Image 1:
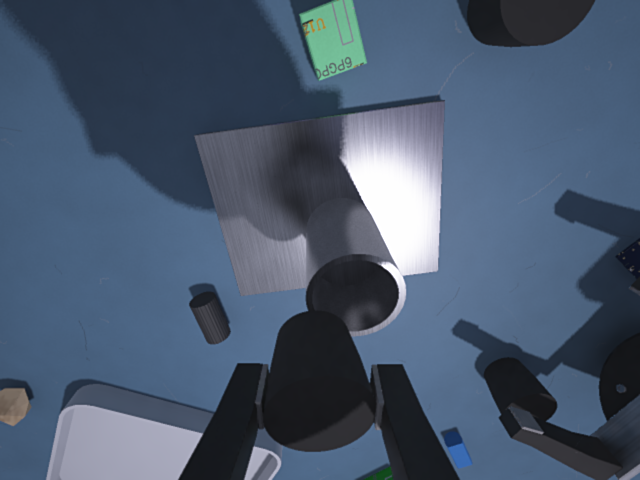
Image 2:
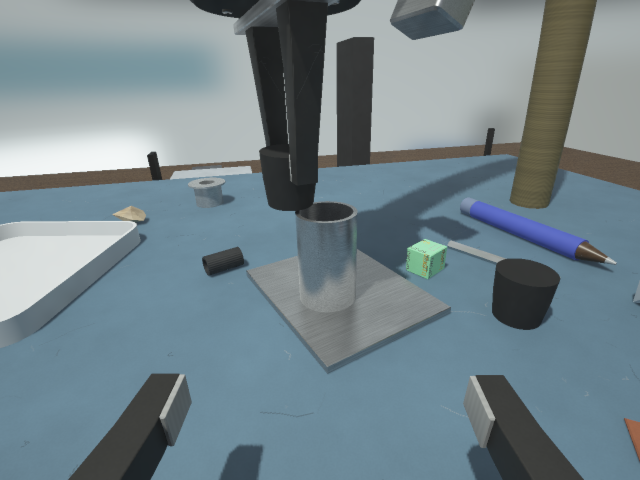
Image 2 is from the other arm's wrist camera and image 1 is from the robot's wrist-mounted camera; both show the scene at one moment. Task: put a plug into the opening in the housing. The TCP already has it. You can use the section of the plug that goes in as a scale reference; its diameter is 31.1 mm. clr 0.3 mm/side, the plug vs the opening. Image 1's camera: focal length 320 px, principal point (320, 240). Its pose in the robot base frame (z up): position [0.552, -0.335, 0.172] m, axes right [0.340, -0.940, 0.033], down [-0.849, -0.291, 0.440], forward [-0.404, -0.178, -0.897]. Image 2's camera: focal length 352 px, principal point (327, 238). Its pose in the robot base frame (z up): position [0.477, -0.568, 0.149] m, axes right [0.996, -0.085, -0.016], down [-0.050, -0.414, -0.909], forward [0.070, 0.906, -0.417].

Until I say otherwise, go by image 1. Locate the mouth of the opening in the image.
(355, 297)

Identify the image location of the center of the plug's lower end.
(313, 339)

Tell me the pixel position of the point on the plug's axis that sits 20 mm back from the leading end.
(317, 384)

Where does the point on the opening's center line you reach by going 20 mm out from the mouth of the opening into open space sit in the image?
(364, 337)

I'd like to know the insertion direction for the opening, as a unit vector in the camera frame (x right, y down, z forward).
[-0.03, -0.44, 0.90]

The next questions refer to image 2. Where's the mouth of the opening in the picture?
(326, 211)

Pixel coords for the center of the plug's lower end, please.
(290, 202)

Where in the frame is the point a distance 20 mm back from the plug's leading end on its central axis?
(289, 169)

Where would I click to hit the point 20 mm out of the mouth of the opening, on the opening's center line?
(325, 177)

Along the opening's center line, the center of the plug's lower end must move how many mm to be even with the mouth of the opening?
3 mm

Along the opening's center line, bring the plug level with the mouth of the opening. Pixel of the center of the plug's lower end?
(291, 207)

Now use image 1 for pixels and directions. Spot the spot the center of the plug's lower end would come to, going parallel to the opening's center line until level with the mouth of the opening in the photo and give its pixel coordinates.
(313, 333)

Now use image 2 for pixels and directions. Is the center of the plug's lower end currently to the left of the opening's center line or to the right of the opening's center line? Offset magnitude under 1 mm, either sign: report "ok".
Left

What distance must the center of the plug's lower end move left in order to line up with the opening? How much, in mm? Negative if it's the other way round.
-21

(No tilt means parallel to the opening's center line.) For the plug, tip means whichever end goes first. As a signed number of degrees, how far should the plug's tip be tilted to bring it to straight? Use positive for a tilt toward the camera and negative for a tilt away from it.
+2.8°

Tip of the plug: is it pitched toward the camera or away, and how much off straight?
Away, 2.8°

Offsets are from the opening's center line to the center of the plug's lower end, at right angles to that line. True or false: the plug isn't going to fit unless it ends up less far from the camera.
True

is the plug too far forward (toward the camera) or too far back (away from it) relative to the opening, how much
too far back, 9 mm
